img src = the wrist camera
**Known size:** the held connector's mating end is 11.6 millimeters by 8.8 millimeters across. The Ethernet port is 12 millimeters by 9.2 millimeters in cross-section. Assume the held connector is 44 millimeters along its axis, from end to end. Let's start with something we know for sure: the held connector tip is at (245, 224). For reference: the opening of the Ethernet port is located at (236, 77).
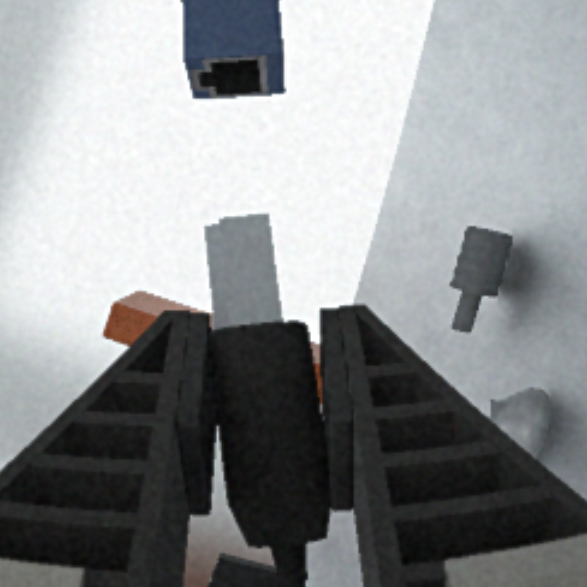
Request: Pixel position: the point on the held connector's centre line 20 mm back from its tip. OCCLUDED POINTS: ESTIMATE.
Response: (263, 366)
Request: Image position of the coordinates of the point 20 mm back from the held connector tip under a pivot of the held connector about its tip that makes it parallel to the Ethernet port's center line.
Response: (255, 367)
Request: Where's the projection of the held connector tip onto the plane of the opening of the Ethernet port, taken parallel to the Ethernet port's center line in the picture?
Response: (236, 71)
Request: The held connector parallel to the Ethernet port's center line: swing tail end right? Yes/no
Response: no
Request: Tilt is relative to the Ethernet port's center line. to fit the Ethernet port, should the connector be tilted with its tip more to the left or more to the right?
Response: right
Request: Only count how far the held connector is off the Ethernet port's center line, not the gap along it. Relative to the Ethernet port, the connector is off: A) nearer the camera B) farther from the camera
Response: A
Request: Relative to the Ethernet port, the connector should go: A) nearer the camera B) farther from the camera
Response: B
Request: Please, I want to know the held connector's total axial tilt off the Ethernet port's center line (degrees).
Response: 3 degrees
